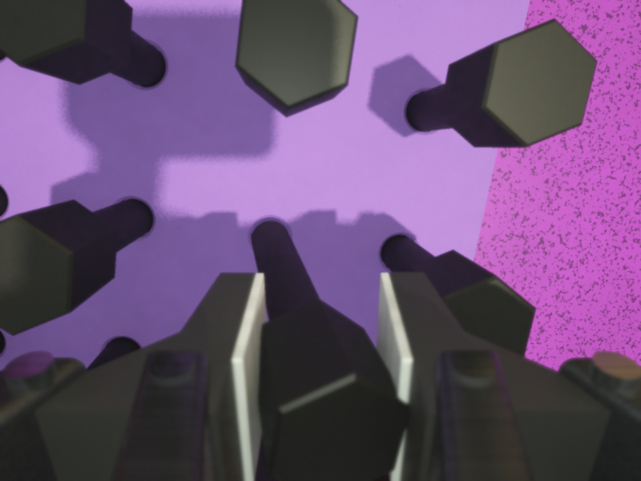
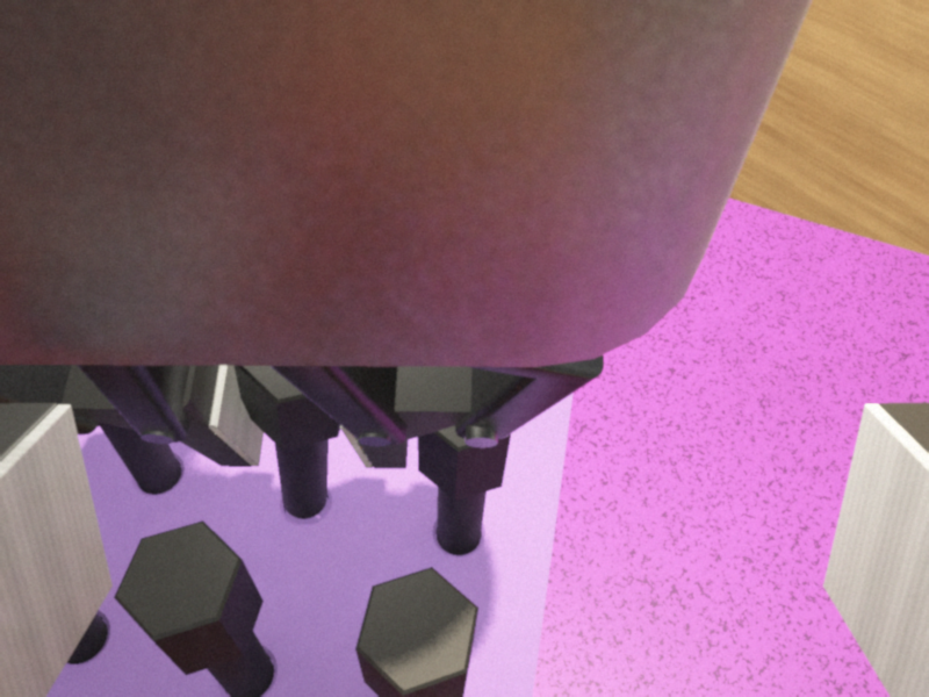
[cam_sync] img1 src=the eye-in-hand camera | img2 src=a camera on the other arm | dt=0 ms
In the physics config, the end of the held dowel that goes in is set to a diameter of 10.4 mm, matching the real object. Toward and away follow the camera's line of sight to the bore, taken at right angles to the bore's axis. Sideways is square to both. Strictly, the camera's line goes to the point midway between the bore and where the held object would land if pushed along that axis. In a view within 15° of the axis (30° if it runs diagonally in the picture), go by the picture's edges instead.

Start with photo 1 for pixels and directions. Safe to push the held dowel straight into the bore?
No. Swing the held dowel's back end 8° left and 8° up in the image, pivoting on its tip. Then push it straight in.
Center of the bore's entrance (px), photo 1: (270, 236)
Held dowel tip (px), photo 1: (270, 238)
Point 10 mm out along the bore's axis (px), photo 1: (269, 244)
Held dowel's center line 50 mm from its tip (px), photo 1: (303, 333)
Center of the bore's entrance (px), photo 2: (306, 502)
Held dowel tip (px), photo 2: (304, 497)
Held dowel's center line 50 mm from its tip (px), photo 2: (300, 413)
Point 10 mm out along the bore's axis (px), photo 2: (300, 483)
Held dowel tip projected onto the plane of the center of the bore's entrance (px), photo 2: (306, 502)
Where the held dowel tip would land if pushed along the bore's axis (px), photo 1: (270, 237)

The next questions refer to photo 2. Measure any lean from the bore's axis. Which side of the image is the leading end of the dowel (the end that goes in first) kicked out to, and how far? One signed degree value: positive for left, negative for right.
4°

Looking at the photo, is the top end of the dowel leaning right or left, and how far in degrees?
Right, 4°
